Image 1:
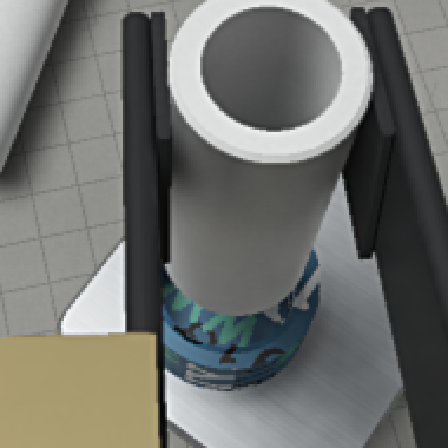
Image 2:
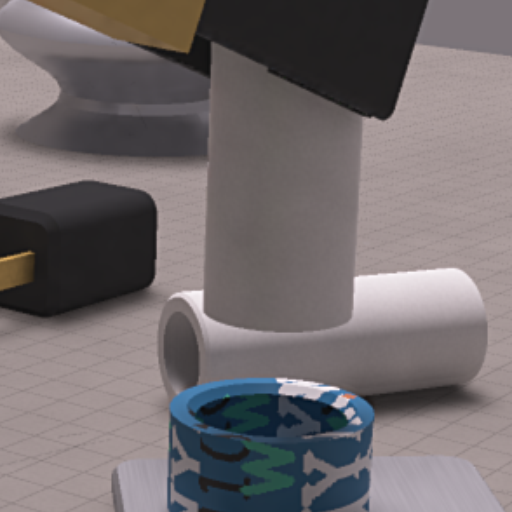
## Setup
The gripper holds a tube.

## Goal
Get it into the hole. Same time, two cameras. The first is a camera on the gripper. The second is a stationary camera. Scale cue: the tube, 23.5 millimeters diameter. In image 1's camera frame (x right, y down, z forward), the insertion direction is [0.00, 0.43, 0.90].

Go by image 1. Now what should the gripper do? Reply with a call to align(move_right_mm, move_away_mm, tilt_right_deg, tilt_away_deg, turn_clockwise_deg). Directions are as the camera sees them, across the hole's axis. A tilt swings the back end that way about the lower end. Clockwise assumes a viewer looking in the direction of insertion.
align(0.0, -0.2, 0, 0, 0)
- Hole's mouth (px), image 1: (227, 276)
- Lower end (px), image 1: (234, 245)
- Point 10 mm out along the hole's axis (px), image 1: (231, 258)
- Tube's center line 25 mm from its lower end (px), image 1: (246, 185)
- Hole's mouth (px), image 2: (272, 408)
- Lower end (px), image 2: (277, 311)
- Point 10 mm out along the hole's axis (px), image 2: (274, 348)
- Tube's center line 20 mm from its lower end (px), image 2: (283, 186)
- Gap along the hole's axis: 16.0 mm
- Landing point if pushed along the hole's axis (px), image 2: (273, 408)
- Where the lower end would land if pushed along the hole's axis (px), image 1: (228, 276)
